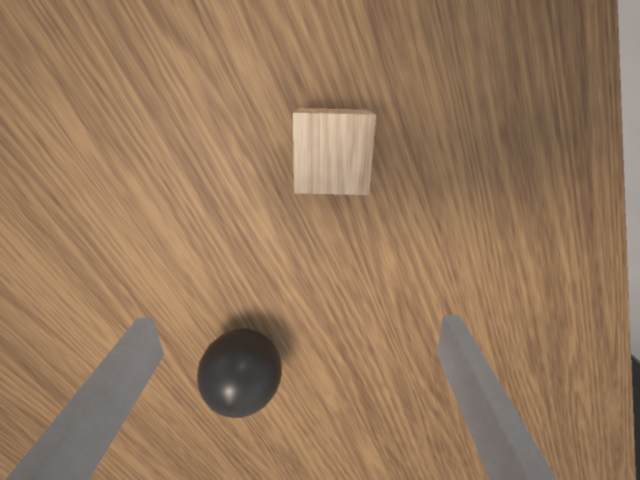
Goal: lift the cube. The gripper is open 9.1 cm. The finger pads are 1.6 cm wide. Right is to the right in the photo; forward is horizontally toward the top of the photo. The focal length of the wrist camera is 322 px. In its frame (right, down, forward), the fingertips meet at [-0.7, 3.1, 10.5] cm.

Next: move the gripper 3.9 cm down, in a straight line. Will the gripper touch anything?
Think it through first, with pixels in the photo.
Path of the gripper's tip: [298, 333] to [305, 272]
Height above the table: 10.5 cm to 6.6 cm
Nothing is in the way.
Answer: No.

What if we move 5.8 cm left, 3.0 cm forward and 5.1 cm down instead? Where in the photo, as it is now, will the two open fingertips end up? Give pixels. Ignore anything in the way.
[68, 199] and [275, 196]

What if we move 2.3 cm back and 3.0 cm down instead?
[202, 327] and [408, 326]
